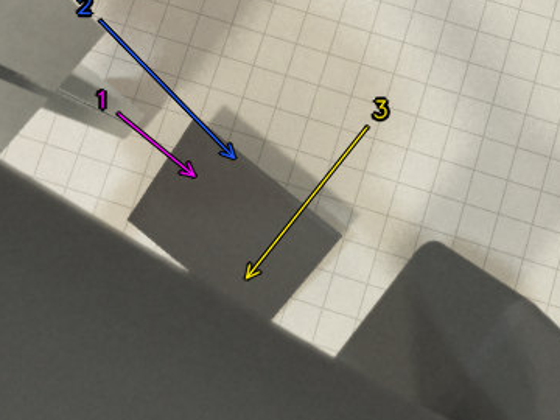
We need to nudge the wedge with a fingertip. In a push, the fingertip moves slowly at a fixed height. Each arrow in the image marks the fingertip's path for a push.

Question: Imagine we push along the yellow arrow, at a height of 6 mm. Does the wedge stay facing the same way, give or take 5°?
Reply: No
